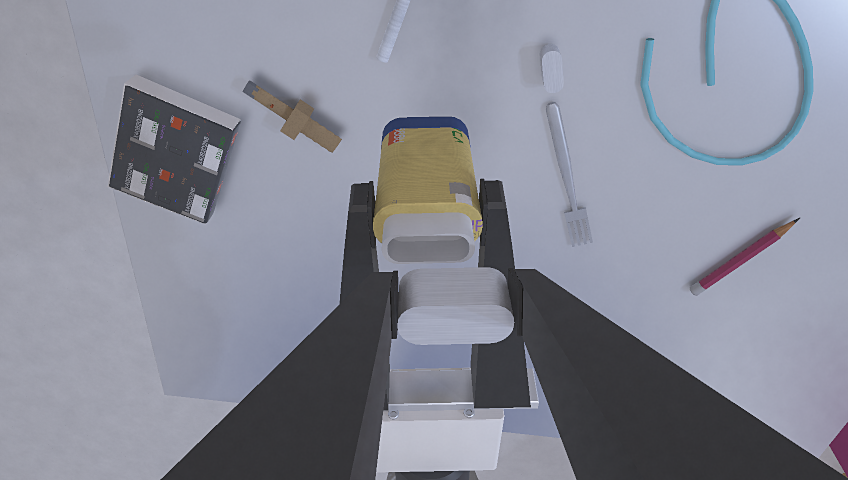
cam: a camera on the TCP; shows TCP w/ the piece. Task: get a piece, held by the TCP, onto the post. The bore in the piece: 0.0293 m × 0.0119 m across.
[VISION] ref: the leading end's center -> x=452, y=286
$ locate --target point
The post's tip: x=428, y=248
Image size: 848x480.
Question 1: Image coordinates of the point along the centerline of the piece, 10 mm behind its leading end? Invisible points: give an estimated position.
x=454, y=309
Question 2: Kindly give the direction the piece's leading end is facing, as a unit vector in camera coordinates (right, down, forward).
[-0.01, -0.58, 0.82]
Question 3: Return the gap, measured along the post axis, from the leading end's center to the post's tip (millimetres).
10.5
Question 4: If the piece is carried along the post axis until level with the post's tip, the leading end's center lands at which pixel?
x=451, y=264
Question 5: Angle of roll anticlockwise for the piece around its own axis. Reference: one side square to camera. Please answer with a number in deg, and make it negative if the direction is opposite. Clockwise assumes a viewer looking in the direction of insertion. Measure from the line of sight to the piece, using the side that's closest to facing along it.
-4
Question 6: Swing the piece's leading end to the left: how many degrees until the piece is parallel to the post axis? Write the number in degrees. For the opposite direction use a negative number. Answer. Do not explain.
0
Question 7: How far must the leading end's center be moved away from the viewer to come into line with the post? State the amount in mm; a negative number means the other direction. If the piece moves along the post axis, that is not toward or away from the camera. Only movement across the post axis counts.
-6.5
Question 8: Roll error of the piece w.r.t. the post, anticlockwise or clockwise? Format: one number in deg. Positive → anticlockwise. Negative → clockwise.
0
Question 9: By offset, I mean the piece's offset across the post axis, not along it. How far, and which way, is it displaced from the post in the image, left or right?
6.7 mm right
